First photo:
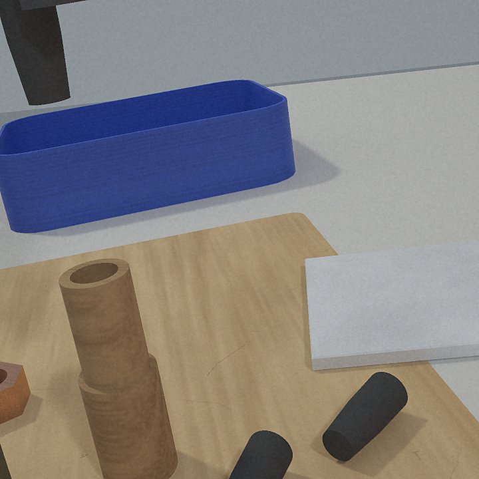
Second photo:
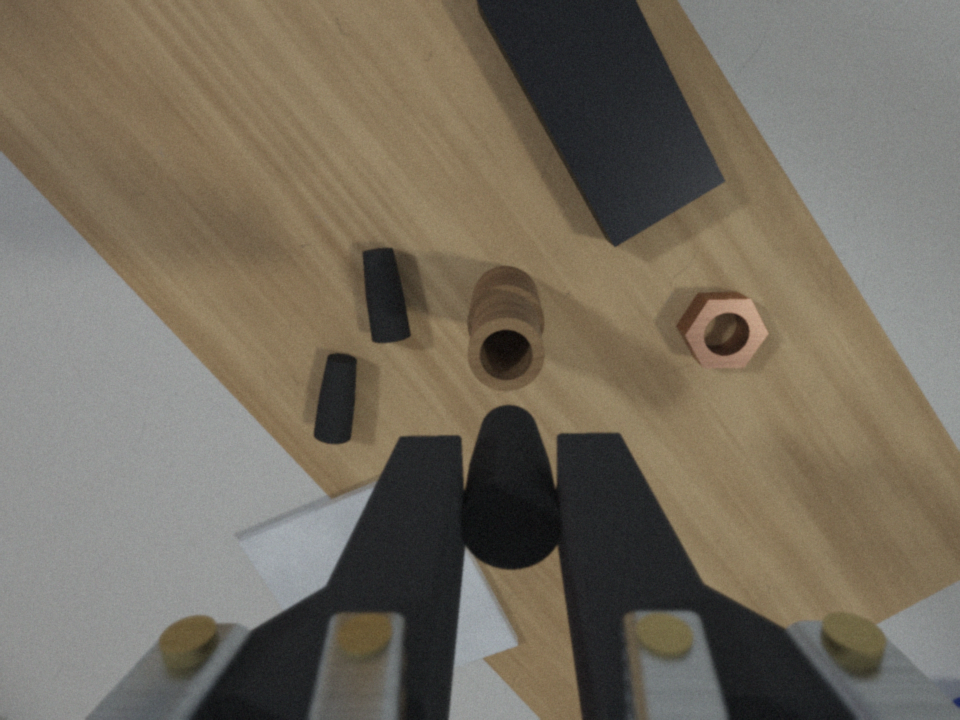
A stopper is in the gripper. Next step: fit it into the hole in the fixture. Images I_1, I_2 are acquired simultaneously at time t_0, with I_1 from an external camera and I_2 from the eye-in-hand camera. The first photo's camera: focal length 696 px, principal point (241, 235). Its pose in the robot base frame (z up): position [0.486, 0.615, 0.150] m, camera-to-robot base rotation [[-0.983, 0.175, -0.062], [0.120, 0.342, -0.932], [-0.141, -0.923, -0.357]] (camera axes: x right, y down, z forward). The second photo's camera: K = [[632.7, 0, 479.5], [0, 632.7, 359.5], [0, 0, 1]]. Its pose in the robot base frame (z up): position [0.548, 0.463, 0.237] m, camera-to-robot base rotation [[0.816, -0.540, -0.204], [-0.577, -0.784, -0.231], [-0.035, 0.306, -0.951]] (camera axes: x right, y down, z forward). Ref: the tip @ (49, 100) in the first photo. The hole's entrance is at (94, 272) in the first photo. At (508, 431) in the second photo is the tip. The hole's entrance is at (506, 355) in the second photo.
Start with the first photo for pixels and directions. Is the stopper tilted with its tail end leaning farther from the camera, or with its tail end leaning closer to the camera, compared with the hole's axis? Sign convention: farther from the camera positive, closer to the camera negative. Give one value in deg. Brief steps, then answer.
If it were straight, the stopper would be seen about 82° from end-on
It's seen about 82° from end-on
Its tail end leans 82 - 82 = 0°
Answer: 0
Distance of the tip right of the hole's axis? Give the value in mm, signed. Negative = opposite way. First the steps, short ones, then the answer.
Tip at (49, 100), hole at (94, 272)
Gap along the axis ≈ 51.9 mm
Pushed straight in, it lands at (91, 273)
Its miss has a component of 2.7 px left
Scale that way ≈ 3.44 px/mm
Offset = 2.7 / 3.44 = 0.8 mm
Answer: -0.8
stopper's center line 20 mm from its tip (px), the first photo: (31, 24)
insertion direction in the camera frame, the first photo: [0.14, 0.92, 0.36]
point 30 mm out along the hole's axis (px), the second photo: (506, 394)
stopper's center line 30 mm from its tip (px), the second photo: (510, 514)
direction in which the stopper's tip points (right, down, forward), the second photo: [0.03, -0.31, 0.95]
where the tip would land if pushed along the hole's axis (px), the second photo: (507, 352)
